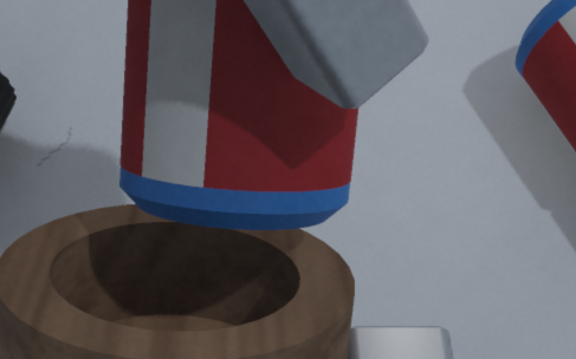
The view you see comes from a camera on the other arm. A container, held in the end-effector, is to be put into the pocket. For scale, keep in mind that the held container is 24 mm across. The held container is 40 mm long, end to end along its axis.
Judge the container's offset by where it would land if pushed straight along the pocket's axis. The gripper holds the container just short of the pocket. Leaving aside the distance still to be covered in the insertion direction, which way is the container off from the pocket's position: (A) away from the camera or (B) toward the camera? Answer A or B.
A
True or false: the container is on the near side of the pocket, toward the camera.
False
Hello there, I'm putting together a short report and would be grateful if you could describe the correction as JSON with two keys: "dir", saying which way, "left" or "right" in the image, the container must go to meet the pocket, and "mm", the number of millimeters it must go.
{"dir": "left", "mm": 5.7}
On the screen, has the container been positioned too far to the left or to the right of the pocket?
It has been positioned too far to the right.
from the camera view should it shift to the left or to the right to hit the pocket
to the left
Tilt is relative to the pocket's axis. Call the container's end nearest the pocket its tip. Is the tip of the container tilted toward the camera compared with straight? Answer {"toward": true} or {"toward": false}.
{"toward": true}
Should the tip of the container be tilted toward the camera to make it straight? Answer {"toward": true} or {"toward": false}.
{"toward": false}
